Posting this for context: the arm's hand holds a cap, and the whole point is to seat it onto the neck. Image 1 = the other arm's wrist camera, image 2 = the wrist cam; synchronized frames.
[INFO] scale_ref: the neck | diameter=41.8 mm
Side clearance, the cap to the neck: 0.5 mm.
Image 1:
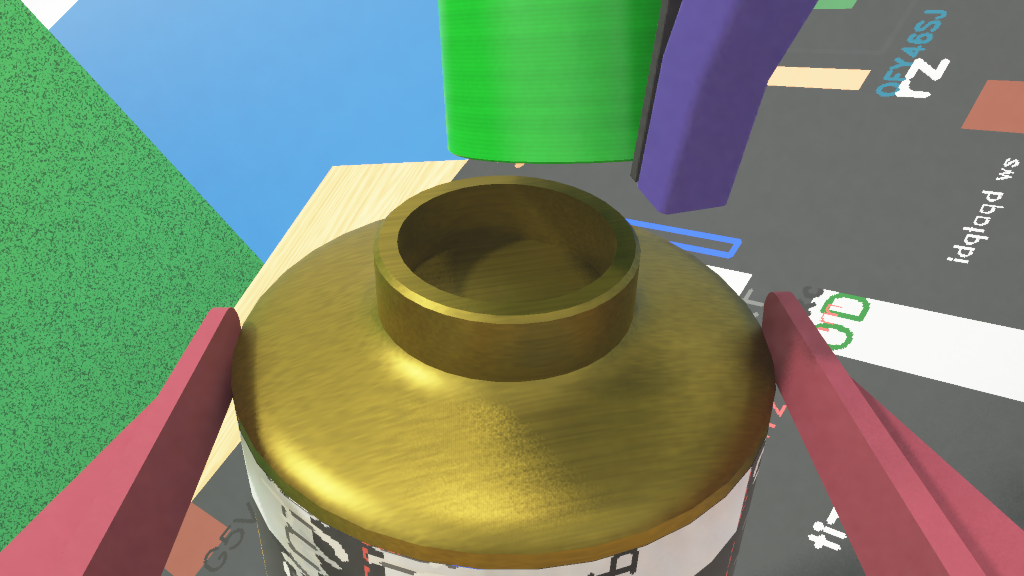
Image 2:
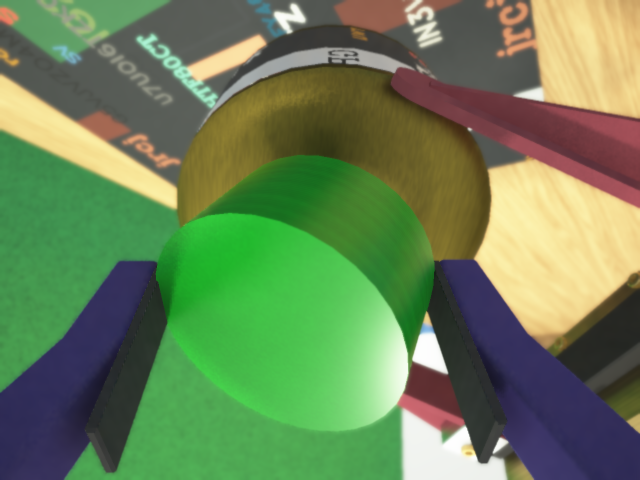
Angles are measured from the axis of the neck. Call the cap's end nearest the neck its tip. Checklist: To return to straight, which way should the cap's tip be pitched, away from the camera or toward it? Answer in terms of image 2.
The tip should be pitched 4° toward the camera.
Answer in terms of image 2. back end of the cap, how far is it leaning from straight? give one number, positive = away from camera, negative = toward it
-4°
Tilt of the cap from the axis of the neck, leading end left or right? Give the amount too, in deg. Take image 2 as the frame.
Right, 20 degrees
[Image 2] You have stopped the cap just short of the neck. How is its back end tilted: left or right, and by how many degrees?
Left, 20°
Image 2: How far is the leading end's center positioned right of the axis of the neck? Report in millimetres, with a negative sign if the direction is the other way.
-2.1
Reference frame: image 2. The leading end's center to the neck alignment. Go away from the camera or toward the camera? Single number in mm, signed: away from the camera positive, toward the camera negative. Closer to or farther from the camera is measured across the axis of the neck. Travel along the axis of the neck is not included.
+15.3
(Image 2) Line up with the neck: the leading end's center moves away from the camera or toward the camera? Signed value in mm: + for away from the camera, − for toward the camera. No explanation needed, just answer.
+15.3
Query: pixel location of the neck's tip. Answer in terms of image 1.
x=507, y=238
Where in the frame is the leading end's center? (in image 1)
x=595, y=142
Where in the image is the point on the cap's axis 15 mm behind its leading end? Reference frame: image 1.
x=592, y=42
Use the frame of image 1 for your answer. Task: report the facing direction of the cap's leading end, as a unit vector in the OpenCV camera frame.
[0.05, 0.96, 0.26]
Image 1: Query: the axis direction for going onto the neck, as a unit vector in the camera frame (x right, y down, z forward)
[-0.02, 0.81, 0.58]
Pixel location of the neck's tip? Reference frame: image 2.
x=332, y=273
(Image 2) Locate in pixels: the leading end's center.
x=323, y=259
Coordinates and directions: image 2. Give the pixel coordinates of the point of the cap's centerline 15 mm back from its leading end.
x=292, y=303
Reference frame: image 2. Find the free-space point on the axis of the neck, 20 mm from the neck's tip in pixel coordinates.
x=331, y=335
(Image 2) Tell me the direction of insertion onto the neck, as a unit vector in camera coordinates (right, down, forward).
[0.02, -0.60, 0.80]
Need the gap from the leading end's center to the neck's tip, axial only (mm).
13.0 mm
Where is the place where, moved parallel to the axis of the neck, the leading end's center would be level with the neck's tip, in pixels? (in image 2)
x=324, y=223
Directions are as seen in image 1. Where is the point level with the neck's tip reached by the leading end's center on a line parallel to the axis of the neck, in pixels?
x=589, y=213
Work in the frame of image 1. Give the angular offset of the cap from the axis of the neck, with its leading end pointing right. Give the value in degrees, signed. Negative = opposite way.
+5
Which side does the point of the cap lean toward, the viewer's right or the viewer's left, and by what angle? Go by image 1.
The viewer's right, 5°
